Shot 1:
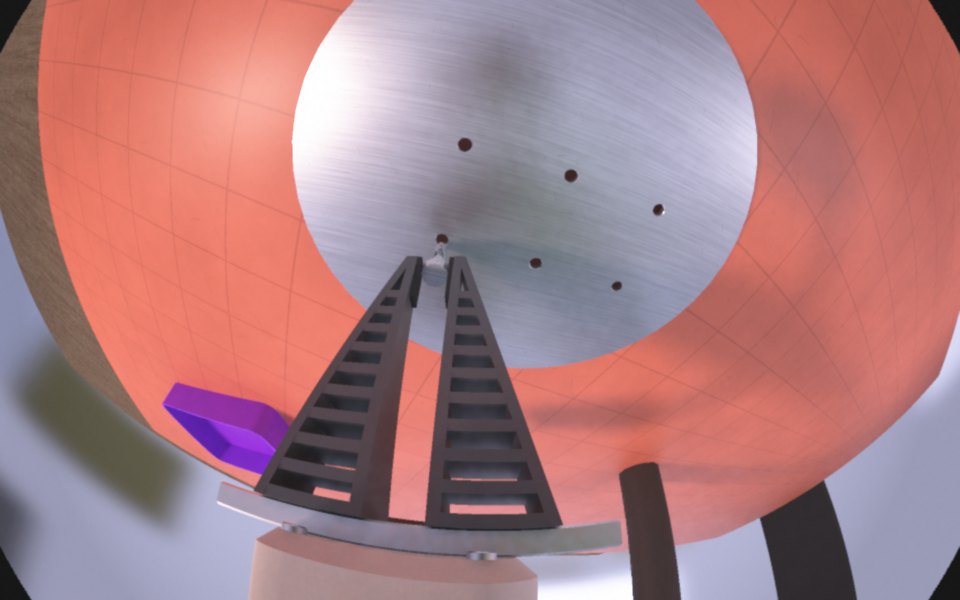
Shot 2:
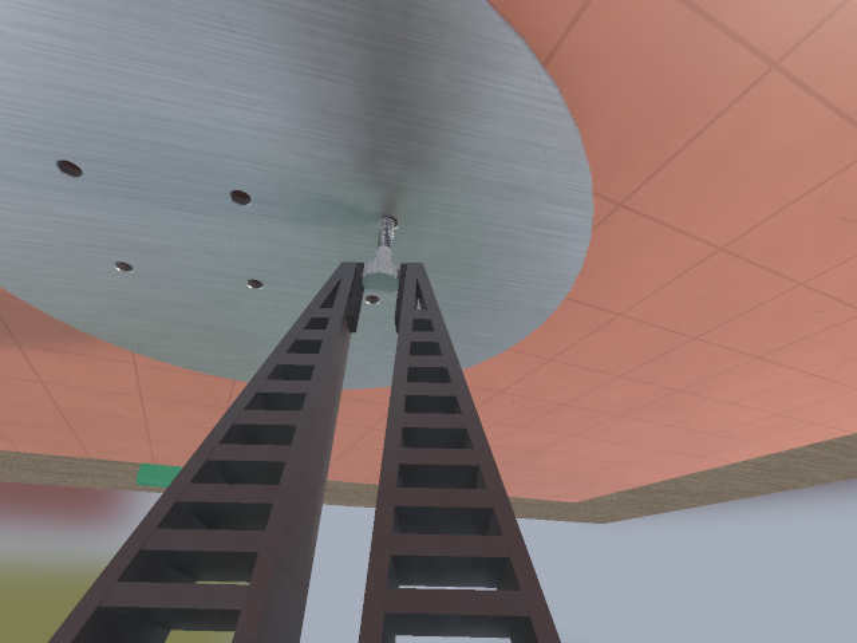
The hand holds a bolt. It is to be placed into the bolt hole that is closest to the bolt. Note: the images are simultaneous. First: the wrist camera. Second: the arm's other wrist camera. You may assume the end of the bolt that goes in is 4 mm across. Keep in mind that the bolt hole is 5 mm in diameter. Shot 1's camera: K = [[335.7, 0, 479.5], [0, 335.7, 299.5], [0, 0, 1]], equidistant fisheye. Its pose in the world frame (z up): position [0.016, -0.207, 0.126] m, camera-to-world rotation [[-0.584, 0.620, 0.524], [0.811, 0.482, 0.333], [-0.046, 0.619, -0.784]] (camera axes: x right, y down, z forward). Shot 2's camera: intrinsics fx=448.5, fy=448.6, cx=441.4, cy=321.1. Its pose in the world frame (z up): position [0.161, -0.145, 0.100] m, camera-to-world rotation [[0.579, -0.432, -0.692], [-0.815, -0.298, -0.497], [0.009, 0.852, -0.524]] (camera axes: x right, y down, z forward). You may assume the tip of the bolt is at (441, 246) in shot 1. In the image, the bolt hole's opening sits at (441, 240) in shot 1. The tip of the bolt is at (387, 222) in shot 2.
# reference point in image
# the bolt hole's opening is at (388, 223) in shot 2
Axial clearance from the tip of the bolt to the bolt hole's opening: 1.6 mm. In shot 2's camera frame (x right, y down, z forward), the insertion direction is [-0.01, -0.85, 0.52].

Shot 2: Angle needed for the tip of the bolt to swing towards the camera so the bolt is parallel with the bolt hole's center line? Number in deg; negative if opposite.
-1
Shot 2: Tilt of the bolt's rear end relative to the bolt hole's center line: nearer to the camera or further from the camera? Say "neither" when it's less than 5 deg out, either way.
neither
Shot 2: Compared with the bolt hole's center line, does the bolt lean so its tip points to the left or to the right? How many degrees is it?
right, 1 deg
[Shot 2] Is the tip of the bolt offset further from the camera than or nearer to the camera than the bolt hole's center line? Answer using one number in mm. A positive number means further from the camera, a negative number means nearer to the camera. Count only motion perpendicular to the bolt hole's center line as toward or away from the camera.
-2.1
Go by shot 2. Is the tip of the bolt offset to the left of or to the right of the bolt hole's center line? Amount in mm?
left, 0.4 mm
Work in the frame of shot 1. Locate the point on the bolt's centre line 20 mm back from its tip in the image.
(435, 274)
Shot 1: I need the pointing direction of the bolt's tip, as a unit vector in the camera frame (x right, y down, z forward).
[0.02, -0.61, 0.79]
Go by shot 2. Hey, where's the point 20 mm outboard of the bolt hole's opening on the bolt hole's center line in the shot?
(384, 281)
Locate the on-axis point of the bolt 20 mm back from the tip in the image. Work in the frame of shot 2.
(380, 282)
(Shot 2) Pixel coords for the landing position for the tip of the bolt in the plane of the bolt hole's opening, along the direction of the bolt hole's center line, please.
(387, 218)
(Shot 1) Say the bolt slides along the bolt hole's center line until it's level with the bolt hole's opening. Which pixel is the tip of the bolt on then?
(442, 244)
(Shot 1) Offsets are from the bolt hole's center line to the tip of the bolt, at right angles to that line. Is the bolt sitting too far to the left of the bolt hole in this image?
No
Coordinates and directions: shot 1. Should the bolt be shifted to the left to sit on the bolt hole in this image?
Yes
